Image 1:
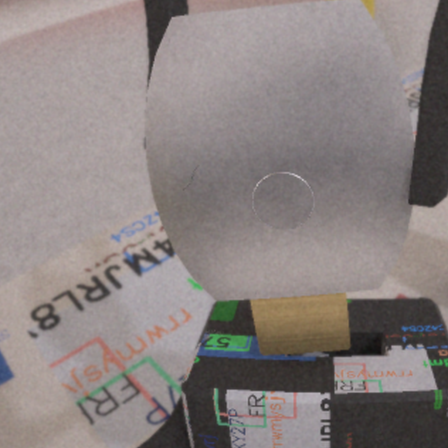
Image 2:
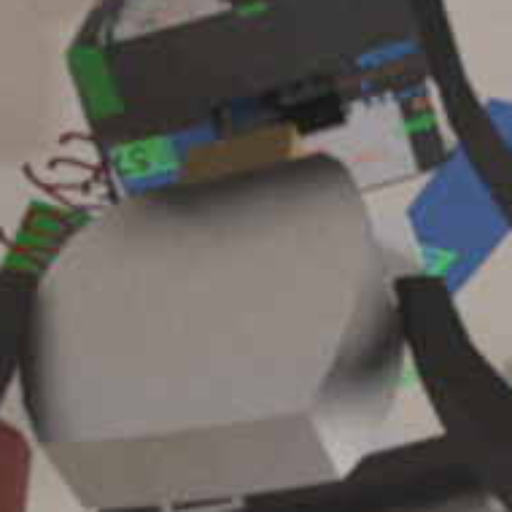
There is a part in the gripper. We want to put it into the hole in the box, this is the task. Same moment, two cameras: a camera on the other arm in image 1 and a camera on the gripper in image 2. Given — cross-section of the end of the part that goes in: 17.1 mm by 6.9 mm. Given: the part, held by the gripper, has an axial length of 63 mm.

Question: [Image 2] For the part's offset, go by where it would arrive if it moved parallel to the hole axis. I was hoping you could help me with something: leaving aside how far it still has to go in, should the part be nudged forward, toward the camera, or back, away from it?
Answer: forward
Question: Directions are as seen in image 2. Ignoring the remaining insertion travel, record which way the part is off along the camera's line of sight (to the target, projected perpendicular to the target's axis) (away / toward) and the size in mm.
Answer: Away, 5 mm
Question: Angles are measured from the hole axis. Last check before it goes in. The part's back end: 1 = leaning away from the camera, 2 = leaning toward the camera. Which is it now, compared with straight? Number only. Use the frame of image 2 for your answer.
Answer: 1
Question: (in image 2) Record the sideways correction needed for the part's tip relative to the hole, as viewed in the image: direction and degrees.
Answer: Left, 4°
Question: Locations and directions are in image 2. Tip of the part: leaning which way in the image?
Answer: Right
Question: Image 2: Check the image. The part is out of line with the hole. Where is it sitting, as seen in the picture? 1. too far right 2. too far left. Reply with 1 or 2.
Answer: 2
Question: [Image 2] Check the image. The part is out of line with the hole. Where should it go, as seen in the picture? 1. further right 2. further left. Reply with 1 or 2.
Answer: 1
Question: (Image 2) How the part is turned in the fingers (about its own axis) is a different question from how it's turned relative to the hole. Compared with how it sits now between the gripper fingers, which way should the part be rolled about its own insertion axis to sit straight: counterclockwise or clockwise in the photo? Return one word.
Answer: clockwise
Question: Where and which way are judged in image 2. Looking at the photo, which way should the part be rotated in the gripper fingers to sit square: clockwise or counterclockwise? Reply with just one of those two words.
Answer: clockwise
